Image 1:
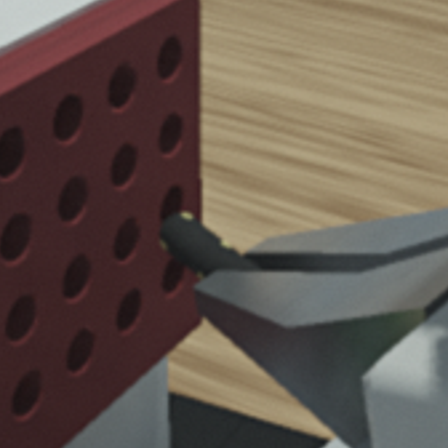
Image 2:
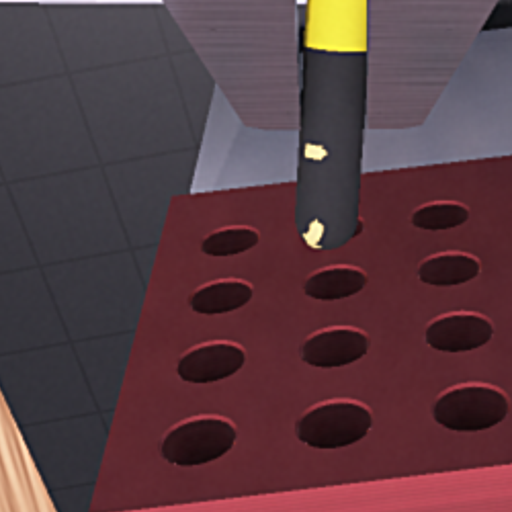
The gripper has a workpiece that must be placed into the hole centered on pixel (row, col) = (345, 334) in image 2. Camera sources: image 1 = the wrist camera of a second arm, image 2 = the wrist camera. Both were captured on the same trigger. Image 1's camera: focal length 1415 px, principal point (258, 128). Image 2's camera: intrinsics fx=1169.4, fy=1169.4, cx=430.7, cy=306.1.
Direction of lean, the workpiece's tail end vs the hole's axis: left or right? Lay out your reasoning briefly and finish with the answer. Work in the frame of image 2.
Leading end at (324, 248)
20 mm back along its center line: (334, 88)
If it were straight, that would be at (299, 100)
The difference has a component of 37.1 px right
At about 8.41 px/mm, that's 37.1 / 8.41 = 4.4 mm
Its tail end leans asin(4.4 / 20) = 13° that way, so its leading end points left
=> right
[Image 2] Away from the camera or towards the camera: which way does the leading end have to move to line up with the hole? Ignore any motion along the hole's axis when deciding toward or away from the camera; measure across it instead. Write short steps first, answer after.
Image 2: leading end at (324, 248), hole at (334, 345)
Image 1: leading end at (166, 223), hole at (125, 165)
Let g be the gap along the axis, d the offset away from image 2's camera, and s the offset to the right in image 2
s ≈ 0.8 mm
In image 2 it looks 12.3 mm out along the axis: 0.83 g + 0.55 d = 12.3
In image 1 it looks 8.0 mm across the axis (down is positive): 0.8 d + 0.6 s = 8.0
Solving: g = 8.6 mm, d = 9.4 mm
=> towards
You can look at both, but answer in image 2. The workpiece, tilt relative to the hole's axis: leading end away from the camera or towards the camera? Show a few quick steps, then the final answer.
If it were straight, the workpiece would be seen about 61° from end-on
It's seen about 75° from end-on
Its tail end leans 75 - 61 = 14° away from the camera, so its leading end points towards the camera
=> towards
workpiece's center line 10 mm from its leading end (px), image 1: (205, 253)
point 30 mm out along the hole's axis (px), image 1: (270, 206)
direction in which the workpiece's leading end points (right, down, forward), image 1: [-0.72, -0.51, 0.47]
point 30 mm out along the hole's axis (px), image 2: (295, 121)
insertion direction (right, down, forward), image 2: [0.10, 0.84, 0.54]
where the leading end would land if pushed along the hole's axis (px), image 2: (334, 305)
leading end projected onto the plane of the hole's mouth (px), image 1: (126, 211)
